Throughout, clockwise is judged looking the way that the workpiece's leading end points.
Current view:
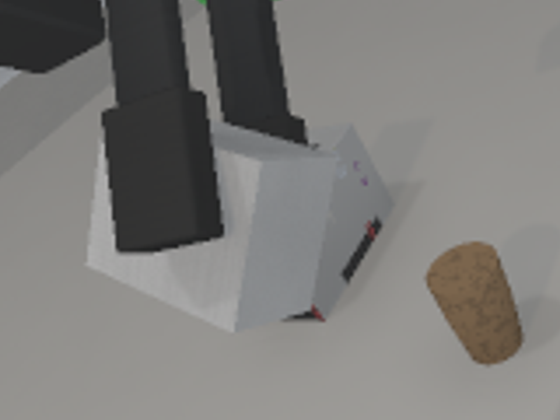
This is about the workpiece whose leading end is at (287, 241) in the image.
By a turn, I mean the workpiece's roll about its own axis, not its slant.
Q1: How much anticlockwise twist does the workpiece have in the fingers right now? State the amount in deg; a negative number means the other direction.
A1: -9
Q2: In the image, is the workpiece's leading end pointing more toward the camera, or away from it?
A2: Toward
